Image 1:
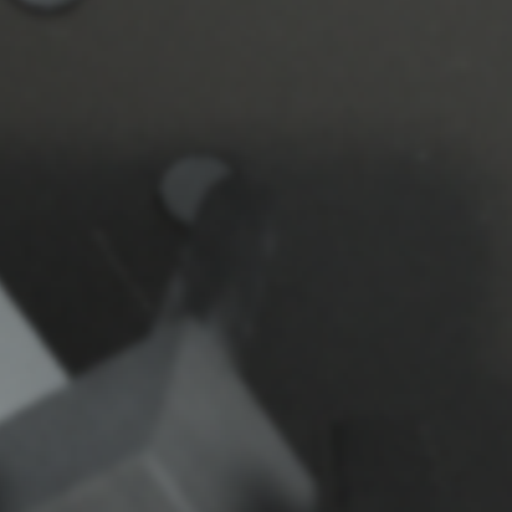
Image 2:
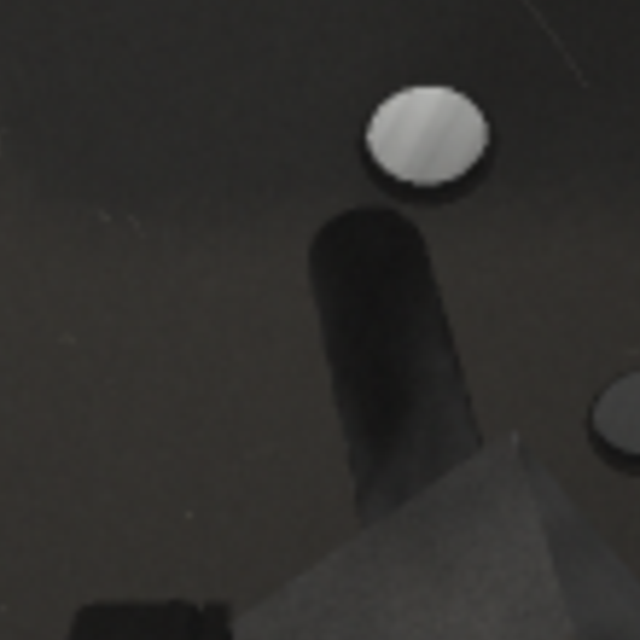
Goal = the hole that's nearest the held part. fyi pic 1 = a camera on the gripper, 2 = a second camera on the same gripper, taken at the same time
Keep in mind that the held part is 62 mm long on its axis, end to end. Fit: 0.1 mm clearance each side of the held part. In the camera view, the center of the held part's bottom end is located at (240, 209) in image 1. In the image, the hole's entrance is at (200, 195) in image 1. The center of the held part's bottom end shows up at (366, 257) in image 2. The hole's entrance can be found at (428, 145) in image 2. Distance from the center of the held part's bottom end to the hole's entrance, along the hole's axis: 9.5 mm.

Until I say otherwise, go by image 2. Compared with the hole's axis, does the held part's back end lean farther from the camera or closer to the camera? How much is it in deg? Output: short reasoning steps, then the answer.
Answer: Leading end at (366, 257)
30 mm back along its center line: (429, 510)
If it were straight, that would be at (373, 549)
The difference has a component of 34.8 px closer to the camera
At about 16.39 px/mm, that's 34.8 / 16.39 = 2.1 mm
Its back end leans asin(2.1 / 30) = 4° that way, so its leading end points farther from the camera
=> closer, 4 deg

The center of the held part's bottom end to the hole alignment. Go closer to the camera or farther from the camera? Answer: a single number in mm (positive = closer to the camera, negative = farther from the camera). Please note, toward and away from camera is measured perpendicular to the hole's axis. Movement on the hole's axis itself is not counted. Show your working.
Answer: Image 2: leading end at (366, 257), hole at (428, 145)
Image 1: leading end at (240, 209), hole at (200, 195)
Let g be the gap along the axis, d the offset away from image 2's camera, and s the offset to the right in image 2
s ≈ -3.9 mm
In image 2 it looks 6.3 mm out along the axis: 0.46 g + 0.89 d + 0.02 s = 6.3
In image 1 it looks 0.7 mm out along the axis: 0.33 g - 0.93 d + 0.12 s = 0.7
Solving: g = 9.7 mm, d = 2.2 mm
=> 2.2

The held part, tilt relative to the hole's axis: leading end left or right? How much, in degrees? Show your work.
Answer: Leading end at (366, 257)
30 mm back along its center line: (429, 510)
If it were straight, that would be at (373, 549)
The difference has a component of 57.3 px right
At about 19.82 px/mm, that's 57.3 / 19.82 = 2.9 mm
Its back end leans asin(2.9 / 30) = 6° that way, so its leading end points left
=> left, 6 deg

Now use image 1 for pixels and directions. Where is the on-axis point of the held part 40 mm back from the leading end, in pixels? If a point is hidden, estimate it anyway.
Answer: (168, 439)

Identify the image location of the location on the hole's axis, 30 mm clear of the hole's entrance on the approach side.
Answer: (182, 323)

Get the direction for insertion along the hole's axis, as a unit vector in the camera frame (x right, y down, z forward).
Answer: [0.02, -0.36, 0.93]

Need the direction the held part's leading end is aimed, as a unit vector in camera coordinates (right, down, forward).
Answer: [0.12, -0.42, 0.90]

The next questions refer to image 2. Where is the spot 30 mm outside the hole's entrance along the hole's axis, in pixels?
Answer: (443, 410)

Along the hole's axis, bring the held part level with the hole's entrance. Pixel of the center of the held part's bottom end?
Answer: (364, 179)

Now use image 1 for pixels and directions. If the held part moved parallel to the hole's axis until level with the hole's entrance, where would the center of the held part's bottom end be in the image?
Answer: (243, 173)
